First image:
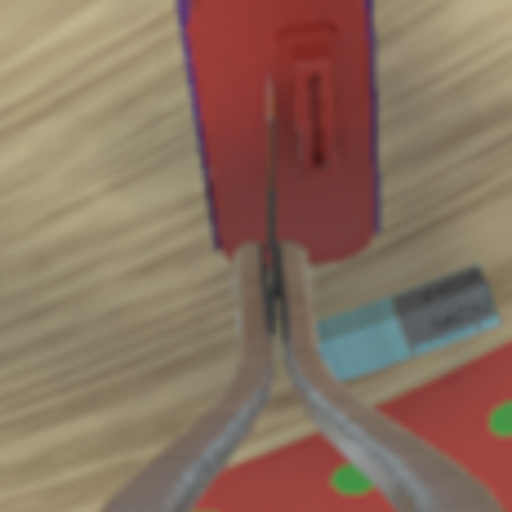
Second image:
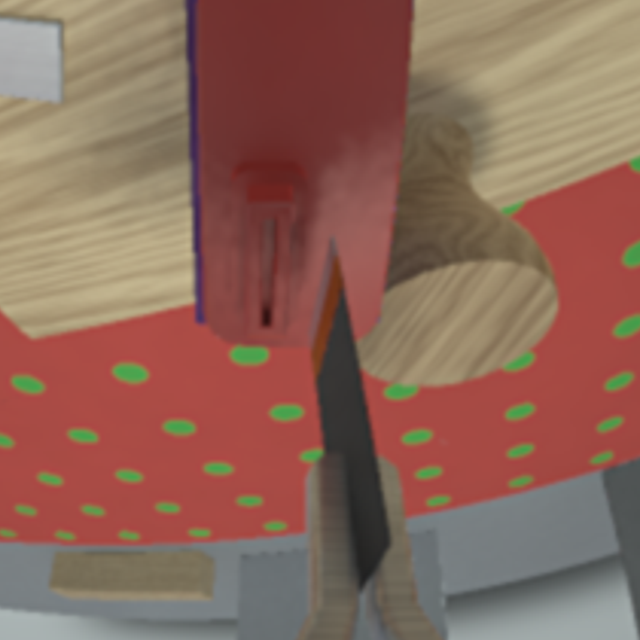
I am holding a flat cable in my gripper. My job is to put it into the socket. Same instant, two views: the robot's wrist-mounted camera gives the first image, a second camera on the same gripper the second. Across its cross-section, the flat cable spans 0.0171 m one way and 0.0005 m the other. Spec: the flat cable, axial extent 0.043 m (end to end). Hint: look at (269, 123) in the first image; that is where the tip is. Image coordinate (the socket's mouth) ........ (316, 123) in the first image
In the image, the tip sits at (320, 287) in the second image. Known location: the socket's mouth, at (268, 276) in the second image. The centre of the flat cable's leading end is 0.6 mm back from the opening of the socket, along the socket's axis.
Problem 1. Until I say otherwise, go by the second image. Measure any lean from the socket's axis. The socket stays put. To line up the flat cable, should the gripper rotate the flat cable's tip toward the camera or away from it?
Rotate the tip 3° away from the camera.
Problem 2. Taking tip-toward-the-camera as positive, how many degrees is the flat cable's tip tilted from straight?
3 degrees
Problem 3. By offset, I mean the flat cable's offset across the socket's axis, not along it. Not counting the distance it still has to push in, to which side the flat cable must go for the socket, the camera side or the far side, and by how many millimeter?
To the camera side, 2 mm.
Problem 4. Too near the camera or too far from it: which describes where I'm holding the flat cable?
Too far from it.
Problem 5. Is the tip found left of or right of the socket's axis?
right
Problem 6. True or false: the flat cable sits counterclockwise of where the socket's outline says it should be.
False.
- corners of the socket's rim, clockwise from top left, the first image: (307, 76), (317, 74), (324, 167), (314, 168)
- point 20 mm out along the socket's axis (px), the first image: (328, 214)
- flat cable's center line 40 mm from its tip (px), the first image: (273, 318)
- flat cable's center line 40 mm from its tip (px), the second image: (360, 560)
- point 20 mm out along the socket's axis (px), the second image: (270, 385)
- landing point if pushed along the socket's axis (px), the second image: (320, 284)
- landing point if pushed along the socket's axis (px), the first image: (268, 121)
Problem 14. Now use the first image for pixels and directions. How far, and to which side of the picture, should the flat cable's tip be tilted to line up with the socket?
2° to the left
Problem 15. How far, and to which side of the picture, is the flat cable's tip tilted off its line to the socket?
2° to the right
